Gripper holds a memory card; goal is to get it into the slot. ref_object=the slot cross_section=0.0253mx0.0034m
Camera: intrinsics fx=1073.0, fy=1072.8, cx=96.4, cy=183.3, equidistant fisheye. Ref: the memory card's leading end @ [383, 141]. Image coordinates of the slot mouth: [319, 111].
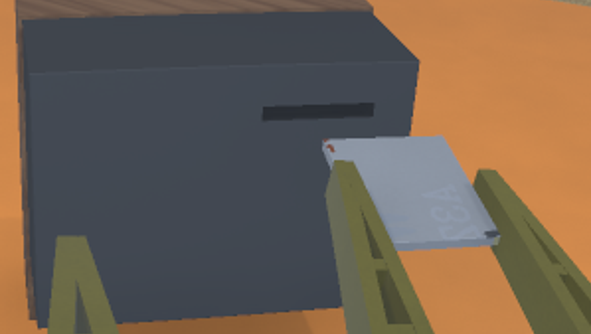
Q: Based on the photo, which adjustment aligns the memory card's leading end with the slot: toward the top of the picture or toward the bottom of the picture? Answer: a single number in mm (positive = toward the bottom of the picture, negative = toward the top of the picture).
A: 7
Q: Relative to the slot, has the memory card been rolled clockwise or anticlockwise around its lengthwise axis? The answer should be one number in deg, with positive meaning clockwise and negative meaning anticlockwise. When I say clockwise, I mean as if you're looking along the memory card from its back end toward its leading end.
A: -1
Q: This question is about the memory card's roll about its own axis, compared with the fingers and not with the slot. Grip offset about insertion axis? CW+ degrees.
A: -6°
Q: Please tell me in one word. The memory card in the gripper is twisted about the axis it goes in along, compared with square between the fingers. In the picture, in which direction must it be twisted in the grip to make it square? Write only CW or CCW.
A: CW
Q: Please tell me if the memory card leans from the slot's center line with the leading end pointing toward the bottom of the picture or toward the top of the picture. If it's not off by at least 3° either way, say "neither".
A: Up
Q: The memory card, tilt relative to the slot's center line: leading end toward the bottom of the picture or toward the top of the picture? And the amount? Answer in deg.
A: Up, 7°
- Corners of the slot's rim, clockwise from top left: [262, 106], [374, 102], [373, 117], [261, 121]
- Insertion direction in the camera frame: [-0.11, -0.47, 0.88]
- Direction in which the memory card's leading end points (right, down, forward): [-0.06, -0.57, 0.82]
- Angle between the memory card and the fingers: 0°
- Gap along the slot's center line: 29 mm
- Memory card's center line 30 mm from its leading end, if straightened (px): [442, 220]
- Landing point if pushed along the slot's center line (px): [337, 82]
